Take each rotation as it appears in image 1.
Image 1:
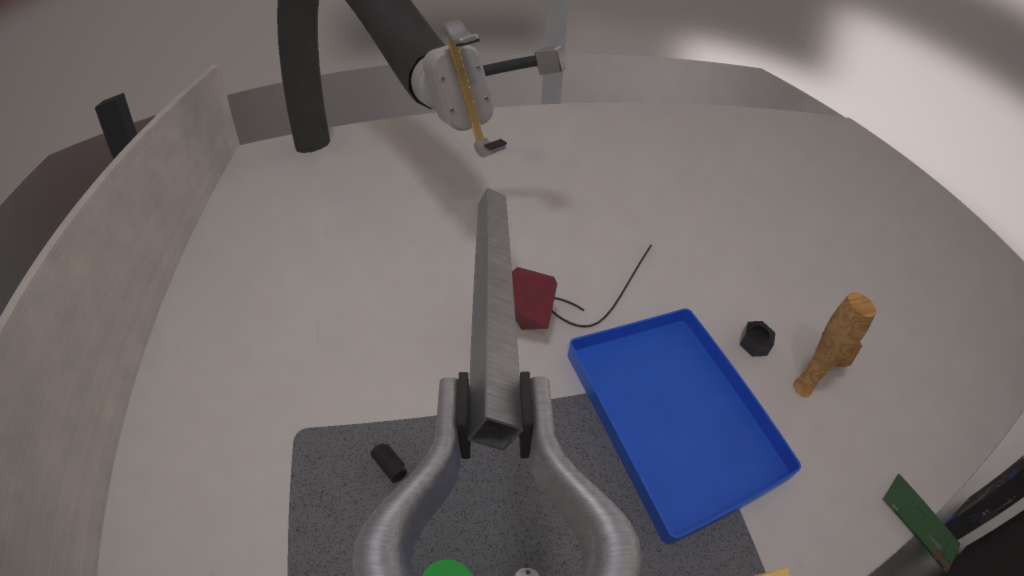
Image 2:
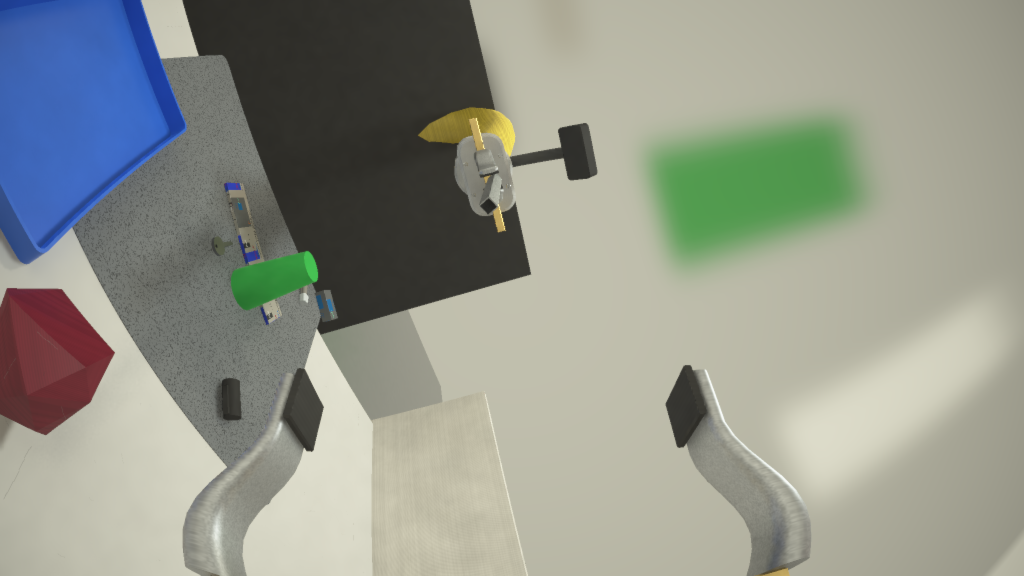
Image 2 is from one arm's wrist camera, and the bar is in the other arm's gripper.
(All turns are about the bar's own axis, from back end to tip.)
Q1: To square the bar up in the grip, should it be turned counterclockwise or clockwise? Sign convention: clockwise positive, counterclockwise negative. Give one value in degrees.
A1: -28
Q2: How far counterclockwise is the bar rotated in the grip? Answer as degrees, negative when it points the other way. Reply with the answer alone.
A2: -28
